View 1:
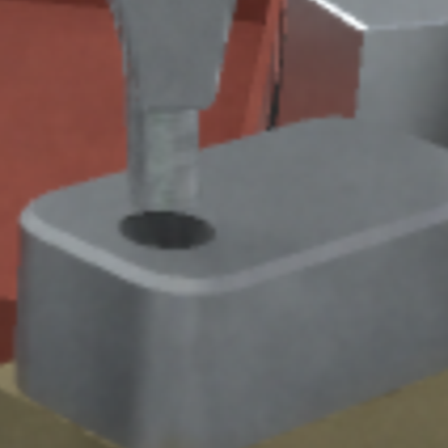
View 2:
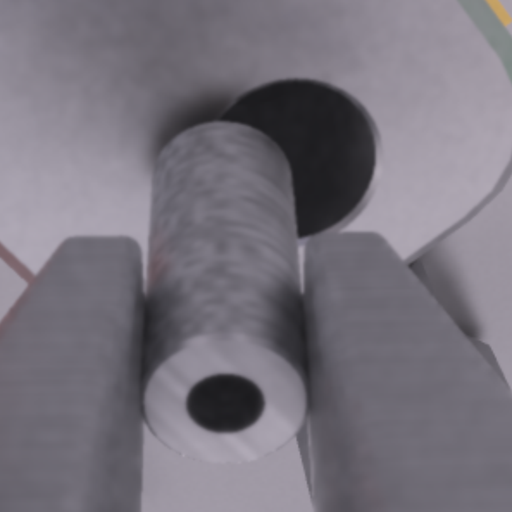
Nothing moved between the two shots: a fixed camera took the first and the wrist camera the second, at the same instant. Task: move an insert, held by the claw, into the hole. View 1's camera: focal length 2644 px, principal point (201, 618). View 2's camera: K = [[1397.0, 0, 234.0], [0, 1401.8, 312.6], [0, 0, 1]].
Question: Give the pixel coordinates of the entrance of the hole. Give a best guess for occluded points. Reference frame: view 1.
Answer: (166, 230)

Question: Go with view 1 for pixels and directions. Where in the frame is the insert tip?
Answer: (164, 200)

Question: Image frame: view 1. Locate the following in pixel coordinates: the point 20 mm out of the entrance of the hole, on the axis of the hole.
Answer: (175, 95)

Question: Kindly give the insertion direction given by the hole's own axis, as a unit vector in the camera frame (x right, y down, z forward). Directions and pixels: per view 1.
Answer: [-0.07, 0.86, 0.50]

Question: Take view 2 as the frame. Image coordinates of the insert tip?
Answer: (221, 183)

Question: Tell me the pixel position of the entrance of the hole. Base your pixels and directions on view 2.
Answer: (290, 166)

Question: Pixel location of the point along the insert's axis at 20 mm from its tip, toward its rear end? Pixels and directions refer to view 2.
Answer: (224, 355)

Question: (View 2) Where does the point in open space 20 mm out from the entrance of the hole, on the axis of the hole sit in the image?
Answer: (335, 307)

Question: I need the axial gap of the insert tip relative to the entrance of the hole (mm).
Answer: 2 mm

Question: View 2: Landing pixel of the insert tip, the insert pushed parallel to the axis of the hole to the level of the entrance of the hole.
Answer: (218, 168)

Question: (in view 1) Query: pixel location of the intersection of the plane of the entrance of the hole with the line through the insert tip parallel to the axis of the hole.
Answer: (163, 215)

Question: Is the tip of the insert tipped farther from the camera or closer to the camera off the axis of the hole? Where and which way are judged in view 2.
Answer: Closer

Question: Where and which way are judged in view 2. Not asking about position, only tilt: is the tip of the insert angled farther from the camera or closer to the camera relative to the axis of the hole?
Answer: Closer

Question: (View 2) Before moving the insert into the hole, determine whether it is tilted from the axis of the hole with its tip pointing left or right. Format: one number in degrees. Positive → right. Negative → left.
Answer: 6

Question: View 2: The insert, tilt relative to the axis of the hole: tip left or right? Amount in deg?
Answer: Right, 6 degrees

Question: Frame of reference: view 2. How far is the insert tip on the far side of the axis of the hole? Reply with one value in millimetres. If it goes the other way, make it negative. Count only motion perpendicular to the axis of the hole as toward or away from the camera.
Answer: -1

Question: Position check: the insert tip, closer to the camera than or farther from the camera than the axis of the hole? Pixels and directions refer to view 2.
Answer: Closer
